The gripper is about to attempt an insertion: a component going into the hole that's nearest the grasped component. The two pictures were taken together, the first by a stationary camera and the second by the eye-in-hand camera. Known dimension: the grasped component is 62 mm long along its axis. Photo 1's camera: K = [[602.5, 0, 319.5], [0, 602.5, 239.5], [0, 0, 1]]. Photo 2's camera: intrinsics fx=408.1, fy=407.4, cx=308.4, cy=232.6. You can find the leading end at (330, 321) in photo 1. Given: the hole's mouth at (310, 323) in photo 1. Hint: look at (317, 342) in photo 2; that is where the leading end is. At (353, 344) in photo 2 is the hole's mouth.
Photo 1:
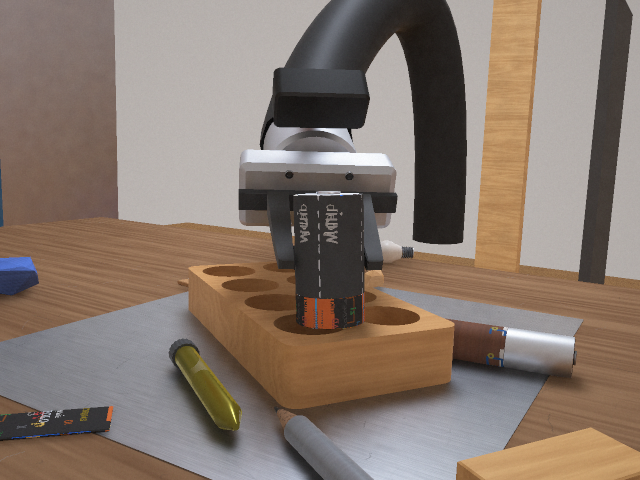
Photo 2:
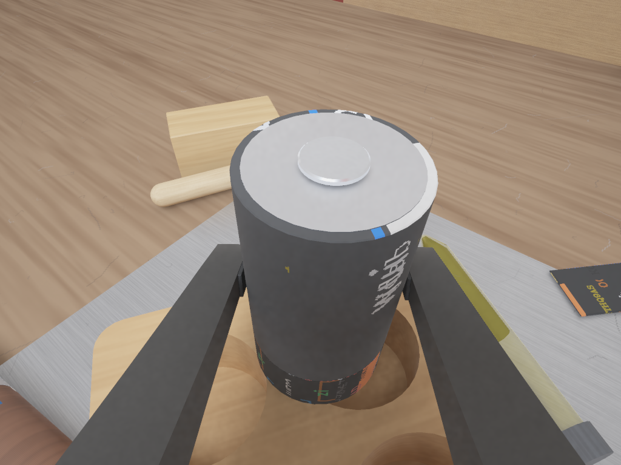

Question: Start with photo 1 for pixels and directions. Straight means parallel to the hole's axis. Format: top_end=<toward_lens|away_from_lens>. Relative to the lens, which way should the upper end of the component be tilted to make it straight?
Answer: top_end=toward_lens

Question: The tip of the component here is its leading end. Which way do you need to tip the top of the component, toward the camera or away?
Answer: toward
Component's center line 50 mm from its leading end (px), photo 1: (328, 217)

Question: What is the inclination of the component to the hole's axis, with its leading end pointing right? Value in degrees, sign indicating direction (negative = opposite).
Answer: 2.9

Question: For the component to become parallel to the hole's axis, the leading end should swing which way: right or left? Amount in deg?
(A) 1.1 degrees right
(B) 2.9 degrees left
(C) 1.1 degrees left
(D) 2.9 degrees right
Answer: B
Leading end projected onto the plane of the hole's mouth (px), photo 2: (317, 344)
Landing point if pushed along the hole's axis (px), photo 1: (330, 323)

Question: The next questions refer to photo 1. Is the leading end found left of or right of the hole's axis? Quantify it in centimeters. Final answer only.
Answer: Right, 0.97 cm

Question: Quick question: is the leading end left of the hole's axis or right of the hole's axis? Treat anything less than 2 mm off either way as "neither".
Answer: Right

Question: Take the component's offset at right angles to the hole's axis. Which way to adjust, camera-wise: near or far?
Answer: Near.

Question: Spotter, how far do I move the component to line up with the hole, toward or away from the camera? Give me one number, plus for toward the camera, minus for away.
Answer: +1.4 mm
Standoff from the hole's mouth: 0.12 cm
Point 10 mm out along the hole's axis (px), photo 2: (356, 324)
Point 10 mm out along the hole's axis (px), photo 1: (310, 303)

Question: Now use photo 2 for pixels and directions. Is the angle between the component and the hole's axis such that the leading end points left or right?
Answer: Left
